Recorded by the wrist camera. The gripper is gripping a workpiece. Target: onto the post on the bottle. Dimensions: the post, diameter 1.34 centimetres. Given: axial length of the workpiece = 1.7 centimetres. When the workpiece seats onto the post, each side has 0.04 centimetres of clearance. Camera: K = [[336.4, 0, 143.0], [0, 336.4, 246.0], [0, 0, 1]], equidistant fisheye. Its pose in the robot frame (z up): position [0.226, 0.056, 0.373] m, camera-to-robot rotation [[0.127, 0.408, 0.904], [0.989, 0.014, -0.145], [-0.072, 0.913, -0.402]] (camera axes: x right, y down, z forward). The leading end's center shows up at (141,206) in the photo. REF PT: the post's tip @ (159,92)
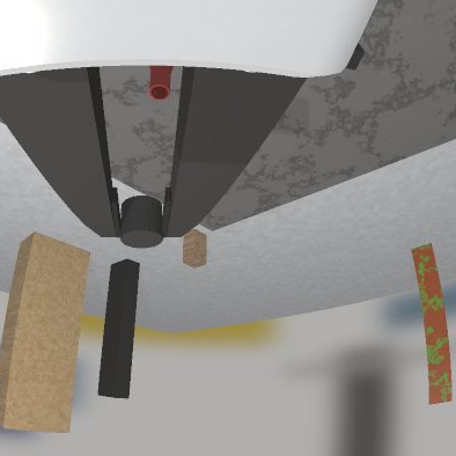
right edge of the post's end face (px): (170,93)
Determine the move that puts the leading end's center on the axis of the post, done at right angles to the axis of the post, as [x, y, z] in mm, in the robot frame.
[8.8, 3.3, 0.0]
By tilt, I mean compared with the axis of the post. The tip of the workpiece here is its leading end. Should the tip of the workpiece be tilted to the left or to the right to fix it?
The tip should be tilted to the right.
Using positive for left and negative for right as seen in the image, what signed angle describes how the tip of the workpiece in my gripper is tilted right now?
4°
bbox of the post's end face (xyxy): [148, 84, 170, 100]
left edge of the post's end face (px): (148,91)
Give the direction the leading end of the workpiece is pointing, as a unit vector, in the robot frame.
[-0.01, -0.08, -1.00]
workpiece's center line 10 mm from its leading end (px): (141,225)
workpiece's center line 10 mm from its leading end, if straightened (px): (139,225)
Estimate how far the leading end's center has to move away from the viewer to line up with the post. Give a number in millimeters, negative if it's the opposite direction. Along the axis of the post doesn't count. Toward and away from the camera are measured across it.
8.2
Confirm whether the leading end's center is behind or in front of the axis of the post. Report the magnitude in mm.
8.2 mm in front
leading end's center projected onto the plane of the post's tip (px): (152,82)
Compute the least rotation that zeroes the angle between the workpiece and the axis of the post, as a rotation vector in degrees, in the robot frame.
[4, -1, 0]
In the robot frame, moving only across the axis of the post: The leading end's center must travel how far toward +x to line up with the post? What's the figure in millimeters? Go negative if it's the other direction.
8.8
